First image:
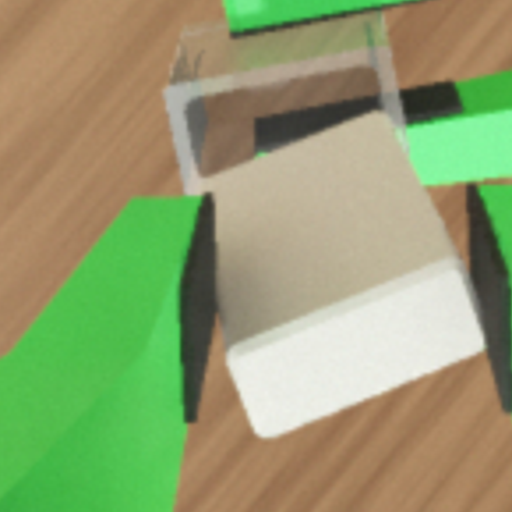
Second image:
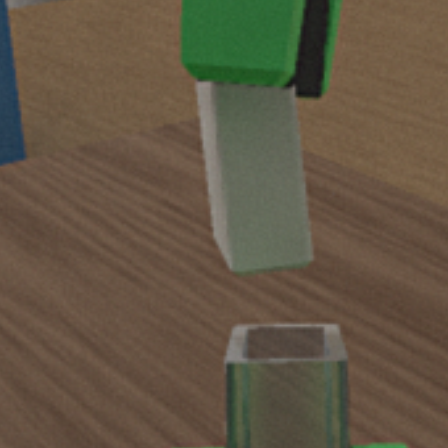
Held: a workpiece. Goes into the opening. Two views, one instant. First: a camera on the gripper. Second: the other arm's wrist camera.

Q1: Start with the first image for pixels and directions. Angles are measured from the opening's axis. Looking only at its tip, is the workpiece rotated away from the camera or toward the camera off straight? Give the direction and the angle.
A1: Toward the camera, 3°
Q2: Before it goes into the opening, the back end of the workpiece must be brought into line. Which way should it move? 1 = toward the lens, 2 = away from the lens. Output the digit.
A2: 1
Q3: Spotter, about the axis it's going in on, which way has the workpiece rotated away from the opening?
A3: Counterclockwise
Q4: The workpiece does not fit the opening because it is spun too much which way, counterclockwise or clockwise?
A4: counterclockwise
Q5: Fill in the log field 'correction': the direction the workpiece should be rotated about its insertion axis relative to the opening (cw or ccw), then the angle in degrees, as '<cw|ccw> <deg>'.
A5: cw 8
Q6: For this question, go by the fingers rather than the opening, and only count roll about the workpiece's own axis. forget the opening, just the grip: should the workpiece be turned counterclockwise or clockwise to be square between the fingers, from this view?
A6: clockwise
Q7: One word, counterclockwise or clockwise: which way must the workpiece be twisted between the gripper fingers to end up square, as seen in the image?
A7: clockwise
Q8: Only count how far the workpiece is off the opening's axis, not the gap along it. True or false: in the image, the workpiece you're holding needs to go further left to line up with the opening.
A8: True
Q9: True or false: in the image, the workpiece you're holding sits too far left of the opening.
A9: False
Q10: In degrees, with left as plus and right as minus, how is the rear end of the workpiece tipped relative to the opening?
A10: -9°
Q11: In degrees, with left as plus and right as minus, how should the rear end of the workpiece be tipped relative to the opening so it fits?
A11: +9°
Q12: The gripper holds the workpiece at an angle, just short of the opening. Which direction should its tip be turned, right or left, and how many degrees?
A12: Right, 9 degrees
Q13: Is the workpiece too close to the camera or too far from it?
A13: Too far
